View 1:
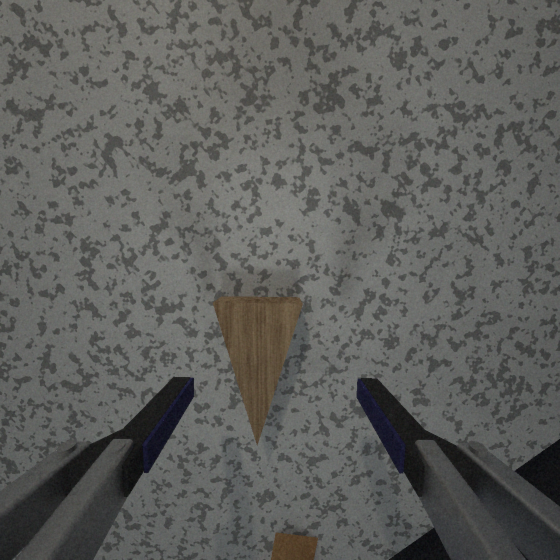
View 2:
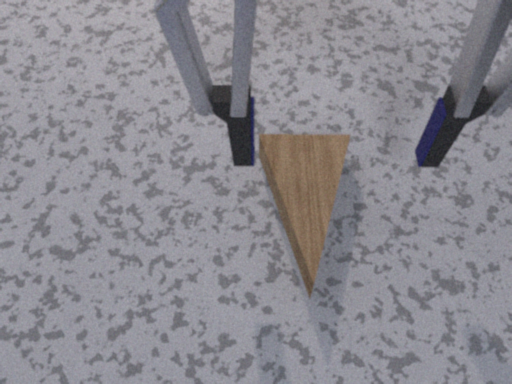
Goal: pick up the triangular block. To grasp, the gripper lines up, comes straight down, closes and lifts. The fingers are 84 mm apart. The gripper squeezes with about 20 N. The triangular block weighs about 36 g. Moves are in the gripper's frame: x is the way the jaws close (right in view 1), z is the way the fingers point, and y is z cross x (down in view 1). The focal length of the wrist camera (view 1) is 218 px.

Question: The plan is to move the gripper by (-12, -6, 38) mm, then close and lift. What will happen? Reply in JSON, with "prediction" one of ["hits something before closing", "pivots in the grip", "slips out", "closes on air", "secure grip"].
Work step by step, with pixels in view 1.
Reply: Open fingertips: (197, 344) and (319, 346)
Their height above the table: 11 mm
Way in: clear.
The fingers overlap it by 11 mm from their tips.
Width at the pads: 40 mm
Once gripped, the pads press on it about 15° from head-on.
Weight: about 36 g
Center of mass: (259, 346), 0 mm horizontally from the middle of where it's gripped
The pads can hold that.
Answer: {"prediction": "secure grip"}

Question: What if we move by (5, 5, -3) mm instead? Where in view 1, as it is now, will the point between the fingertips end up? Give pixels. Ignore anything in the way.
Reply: (286, 399)
